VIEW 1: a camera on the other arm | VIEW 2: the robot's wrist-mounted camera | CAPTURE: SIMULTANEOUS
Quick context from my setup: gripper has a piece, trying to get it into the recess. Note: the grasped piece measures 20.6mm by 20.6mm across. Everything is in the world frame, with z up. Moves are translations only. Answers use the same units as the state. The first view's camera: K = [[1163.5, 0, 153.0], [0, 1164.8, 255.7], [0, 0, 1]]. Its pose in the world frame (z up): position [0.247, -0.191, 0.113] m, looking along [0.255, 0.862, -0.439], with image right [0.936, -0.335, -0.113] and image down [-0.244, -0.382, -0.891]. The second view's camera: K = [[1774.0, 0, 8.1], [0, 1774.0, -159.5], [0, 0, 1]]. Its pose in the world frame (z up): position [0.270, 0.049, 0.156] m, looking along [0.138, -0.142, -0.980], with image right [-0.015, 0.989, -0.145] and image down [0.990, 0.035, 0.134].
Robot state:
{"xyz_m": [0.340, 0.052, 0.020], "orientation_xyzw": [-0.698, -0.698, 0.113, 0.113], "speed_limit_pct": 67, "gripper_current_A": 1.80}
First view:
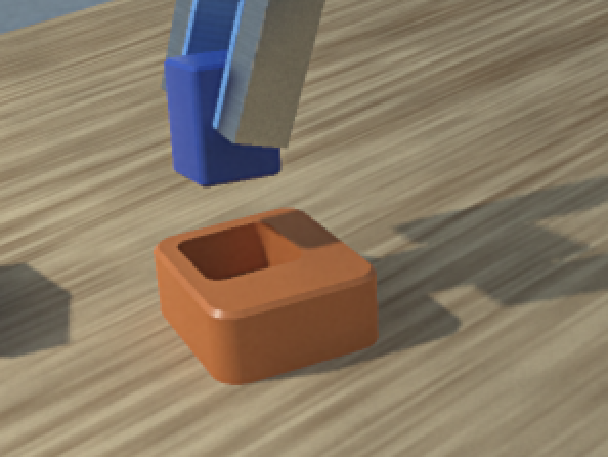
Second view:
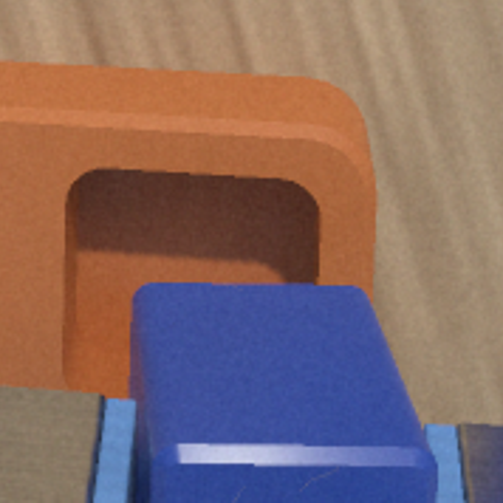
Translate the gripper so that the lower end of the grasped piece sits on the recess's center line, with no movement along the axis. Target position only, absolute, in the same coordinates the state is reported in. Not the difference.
[0.339, 0.046, 0.020]
